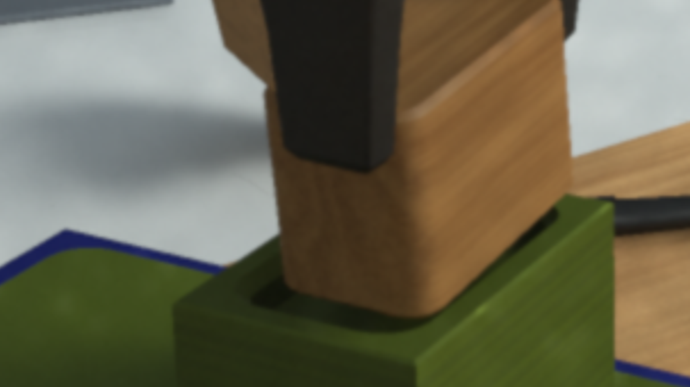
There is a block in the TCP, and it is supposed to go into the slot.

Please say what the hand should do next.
Tilt the block's rear end 3.3 degrees right and 4.3 degrees farther from the camera, pivoting on its leading end. Move the block 0.34 cm left and 0.17 cm farther from the camera. Then push it straight in.
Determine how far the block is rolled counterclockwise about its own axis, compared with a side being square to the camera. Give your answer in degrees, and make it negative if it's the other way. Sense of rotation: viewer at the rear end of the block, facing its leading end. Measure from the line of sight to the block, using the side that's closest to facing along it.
-32.5
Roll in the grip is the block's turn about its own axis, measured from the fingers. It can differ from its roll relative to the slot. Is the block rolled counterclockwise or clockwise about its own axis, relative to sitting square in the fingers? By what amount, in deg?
1.4 degrees clockwise
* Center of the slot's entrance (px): (401, 249)
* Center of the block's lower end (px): (433, 234)
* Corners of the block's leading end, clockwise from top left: (282, 289), (441, 157), (576, 182), (424, 323)
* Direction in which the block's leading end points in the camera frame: [0.12, 0.94, 0.31]
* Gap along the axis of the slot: 0.23 cm
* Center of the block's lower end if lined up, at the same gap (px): (400, 228)
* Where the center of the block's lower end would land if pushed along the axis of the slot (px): (434, 255)
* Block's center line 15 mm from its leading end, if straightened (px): (429, 95)
